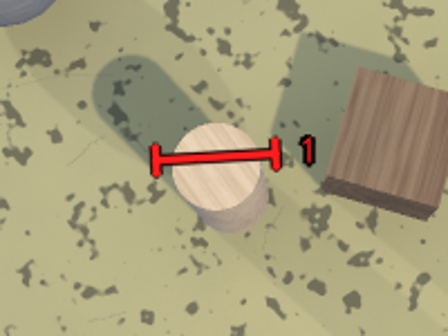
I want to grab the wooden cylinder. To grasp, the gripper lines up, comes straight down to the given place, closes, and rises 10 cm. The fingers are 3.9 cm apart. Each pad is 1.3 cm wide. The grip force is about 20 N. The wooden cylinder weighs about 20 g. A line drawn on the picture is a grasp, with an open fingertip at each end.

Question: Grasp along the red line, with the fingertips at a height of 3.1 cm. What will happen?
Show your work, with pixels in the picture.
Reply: Open fingertips: (155, 160) and (275, 153)
Way in: clear.
The fingers overlap it by 3.2 cm from their tips.
Width at the pads: 2.5 cm
Once gripped, the pads press on it about 10° from head-on.
Weight: about 20 g
Center of mass: (224, 182), 0.9 cm horizontally from the middle of where it's gripped
The pads can hold that.
Answer: It's held firmly, and lifts cleanly.
